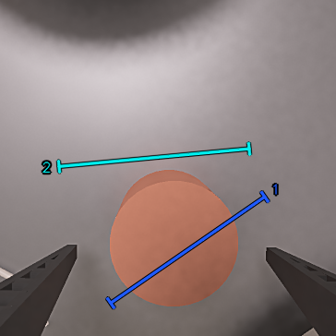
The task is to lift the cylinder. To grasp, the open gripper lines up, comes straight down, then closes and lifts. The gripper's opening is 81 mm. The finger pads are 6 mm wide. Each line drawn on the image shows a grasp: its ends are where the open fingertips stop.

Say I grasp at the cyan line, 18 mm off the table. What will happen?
The fingers miss it, and close on air.
